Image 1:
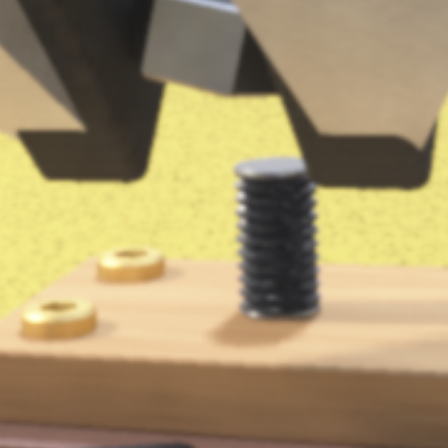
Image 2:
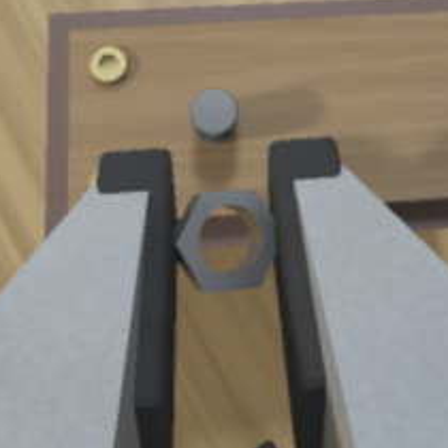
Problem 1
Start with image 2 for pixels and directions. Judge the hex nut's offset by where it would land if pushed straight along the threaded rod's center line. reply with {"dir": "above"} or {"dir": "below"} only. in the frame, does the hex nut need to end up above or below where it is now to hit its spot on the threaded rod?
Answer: {"dir": "above"}
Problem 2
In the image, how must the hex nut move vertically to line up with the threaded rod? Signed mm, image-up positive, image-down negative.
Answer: +15.1 mm
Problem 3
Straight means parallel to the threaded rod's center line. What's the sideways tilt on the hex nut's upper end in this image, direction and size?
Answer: Right, 15°
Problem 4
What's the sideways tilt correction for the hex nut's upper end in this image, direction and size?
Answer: Left, 15°
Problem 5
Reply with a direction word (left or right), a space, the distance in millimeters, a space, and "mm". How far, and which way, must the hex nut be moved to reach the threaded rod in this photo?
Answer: left 1.3 mm
